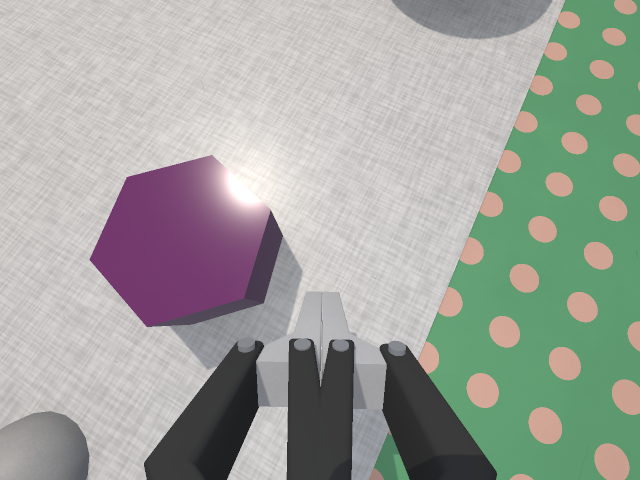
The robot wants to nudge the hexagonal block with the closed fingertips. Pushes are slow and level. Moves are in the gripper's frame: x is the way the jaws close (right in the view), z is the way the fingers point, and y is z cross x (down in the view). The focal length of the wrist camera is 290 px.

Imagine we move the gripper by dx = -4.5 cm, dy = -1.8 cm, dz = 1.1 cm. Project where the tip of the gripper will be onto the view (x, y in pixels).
(218, 255)

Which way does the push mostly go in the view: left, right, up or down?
left

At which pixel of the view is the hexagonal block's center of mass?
(201, 245)

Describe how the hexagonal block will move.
It slides along with almost no turn.
